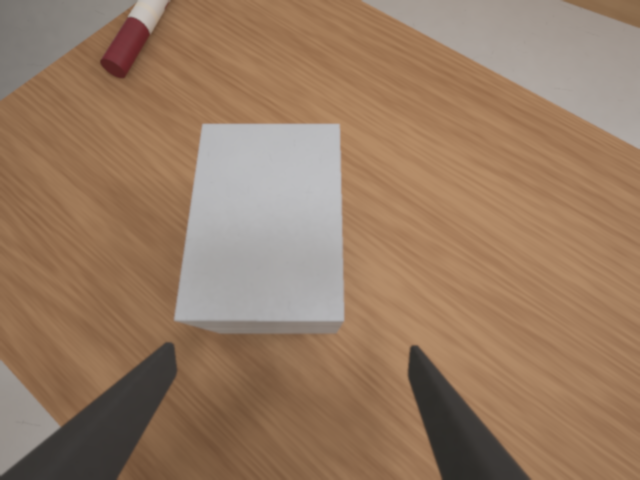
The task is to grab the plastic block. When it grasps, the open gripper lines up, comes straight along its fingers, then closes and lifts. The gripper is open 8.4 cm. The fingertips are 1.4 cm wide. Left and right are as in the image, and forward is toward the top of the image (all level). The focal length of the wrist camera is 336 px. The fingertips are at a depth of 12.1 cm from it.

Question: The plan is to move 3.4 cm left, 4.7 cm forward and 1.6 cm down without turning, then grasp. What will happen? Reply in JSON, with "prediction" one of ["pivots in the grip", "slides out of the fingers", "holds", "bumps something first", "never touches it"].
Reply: {"prediction": "bumps something first"}

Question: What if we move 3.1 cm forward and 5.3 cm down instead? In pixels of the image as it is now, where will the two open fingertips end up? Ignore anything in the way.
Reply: (223, 298) and (379, 300)

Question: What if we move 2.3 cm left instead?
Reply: (112, 357) and (344, 360)

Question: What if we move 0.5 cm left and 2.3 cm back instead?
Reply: (150, 430) and (399, 433)

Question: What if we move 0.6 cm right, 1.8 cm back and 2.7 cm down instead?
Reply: (210, 404) and (410, 407)

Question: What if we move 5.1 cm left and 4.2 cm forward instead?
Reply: (65, 247) and (273, 249)

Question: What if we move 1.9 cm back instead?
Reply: (167, 416) and (413, 420)

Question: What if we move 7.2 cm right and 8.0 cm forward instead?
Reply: (365, 167) and (556, 169)
